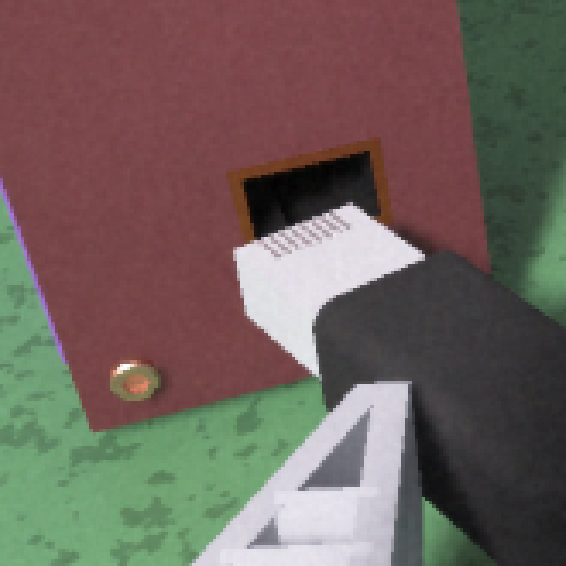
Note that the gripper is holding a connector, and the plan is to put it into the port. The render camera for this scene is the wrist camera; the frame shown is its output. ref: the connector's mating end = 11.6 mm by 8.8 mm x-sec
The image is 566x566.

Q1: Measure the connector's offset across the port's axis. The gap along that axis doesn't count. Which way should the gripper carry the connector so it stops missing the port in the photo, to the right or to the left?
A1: It should carry it to the right.
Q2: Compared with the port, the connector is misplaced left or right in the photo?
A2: Left
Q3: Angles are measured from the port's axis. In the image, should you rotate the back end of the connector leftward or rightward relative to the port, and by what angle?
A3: Leftward, 19.4°
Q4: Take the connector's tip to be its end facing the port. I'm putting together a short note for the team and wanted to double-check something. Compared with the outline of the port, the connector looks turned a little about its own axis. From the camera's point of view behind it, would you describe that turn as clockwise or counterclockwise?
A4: Clockwise
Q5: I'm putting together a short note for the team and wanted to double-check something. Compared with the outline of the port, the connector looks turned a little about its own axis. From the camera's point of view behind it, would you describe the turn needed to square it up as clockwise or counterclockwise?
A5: Counterclockwise
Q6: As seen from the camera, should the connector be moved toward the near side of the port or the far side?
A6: far
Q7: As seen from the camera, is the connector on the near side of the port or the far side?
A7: near
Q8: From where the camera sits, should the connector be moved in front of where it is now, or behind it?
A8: behind
